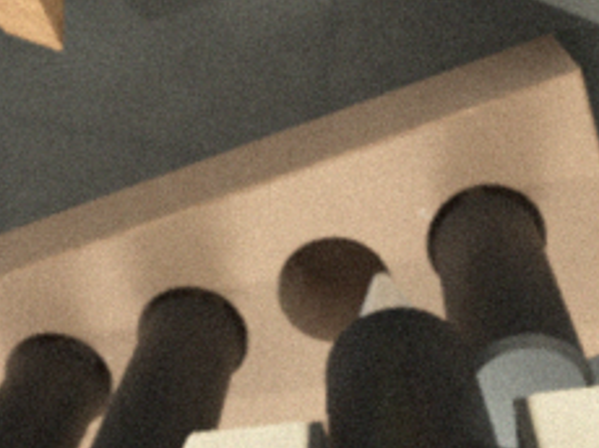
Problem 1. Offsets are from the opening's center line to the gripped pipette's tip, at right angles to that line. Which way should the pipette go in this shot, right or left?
It should go left.

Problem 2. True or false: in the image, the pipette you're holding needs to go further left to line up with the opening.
True

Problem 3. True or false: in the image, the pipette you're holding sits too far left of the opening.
False

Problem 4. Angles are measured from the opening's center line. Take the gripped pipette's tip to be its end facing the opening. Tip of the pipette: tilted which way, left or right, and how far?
4° to the left

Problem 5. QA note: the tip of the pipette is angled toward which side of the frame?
Left

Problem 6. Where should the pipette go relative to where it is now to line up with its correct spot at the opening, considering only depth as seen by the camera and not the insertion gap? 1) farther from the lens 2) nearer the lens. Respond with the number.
1
